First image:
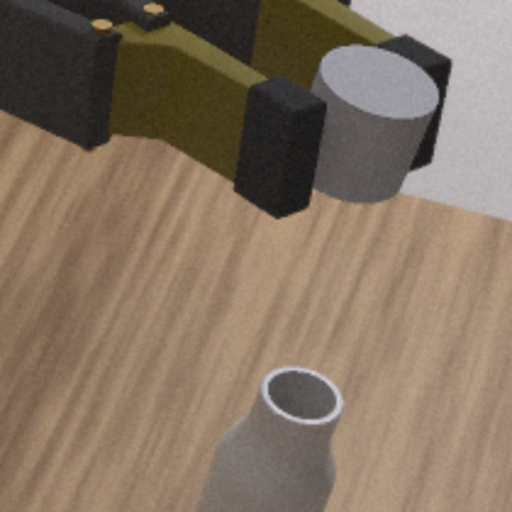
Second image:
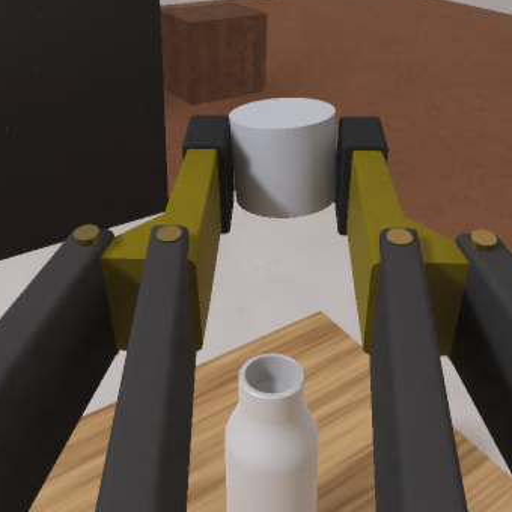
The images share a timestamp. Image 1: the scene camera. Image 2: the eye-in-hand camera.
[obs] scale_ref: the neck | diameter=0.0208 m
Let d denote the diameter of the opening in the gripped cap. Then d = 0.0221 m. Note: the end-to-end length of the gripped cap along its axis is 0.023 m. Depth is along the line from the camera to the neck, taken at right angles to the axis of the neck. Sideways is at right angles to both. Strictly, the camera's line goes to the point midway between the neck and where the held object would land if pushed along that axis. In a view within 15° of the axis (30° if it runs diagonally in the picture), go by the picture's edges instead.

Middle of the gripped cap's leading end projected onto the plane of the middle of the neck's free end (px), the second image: (284, 393)
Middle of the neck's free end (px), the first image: (302, 395)
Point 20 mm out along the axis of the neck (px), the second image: (272, 319)
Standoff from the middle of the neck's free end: 64.6 mm
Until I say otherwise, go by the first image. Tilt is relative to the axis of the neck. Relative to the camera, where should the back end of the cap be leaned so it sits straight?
Toward the camera
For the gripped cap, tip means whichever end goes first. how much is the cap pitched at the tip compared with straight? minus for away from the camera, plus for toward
+3°
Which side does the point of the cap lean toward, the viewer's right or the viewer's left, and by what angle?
The viewer's left, 2°
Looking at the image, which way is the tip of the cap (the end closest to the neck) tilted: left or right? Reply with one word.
left
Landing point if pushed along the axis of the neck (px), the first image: (268, 378)
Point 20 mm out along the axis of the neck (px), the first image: (325, 333)
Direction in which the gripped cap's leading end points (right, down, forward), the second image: [0.06, 0.94, 0.34]
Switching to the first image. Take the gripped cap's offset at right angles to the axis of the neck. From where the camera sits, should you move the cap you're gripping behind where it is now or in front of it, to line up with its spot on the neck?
In front
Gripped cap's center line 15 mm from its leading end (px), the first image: (367, 112)
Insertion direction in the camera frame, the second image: [0.00, 0.94, 0.34]
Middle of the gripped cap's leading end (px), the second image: (286, 196)
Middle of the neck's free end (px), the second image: (271, 374)
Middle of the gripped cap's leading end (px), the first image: (344, 167)
